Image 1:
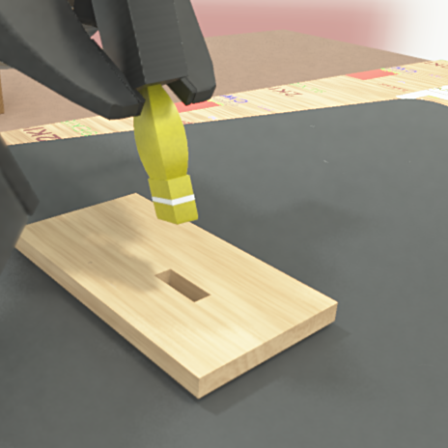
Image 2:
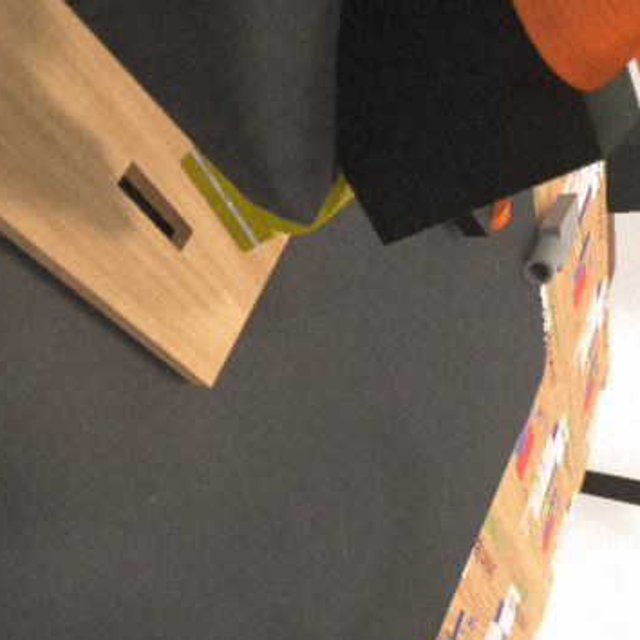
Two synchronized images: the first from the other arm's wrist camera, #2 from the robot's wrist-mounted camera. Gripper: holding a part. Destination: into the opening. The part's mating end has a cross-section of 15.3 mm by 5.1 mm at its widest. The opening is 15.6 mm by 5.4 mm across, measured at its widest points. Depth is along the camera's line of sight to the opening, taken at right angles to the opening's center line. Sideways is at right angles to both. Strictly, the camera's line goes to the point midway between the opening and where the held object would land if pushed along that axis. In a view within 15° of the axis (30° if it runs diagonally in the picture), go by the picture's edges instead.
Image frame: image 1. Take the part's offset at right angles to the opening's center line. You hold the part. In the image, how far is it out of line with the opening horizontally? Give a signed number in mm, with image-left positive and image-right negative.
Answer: +2 mm
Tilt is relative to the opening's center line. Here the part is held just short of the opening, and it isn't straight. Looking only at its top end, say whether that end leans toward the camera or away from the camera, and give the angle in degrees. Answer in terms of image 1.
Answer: Away from the camera, 16°
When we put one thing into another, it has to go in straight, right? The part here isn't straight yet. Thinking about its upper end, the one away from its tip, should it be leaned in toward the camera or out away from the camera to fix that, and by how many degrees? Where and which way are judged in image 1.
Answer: In toward the camera, 16 degrees.
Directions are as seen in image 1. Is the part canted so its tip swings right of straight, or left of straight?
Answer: Right
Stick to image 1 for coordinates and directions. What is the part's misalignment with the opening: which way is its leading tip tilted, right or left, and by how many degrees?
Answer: Right, 13 degrees
